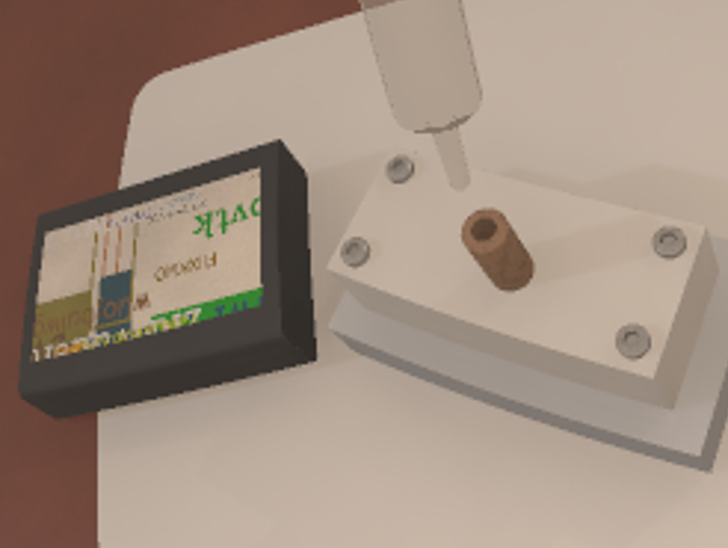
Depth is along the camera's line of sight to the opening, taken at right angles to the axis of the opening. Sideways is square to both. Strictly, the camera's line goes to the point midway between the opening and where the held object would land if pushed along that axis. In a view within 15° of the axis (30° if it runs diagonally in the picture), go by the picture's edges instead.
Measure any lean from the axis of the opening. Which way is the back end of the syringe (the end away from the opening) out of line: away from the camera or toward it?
Away from the camera

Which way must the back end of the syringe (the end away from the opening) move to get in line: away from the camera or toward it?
Toward it

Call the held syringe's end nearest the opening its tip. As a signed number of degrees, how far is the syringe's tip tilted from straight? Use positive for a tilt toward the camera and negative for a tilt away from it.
+8°

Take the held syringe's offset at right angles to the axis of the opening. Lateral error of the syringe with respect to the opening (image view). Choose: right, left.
Right

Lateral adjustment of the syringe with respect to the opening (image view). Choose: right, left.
Left

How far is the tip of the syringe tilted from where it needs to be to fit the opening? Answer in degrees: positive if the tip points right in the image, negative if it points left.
-12°

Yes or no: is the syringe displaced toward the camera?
Yes

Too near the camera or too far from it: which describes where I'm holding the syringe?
Too near the camera.
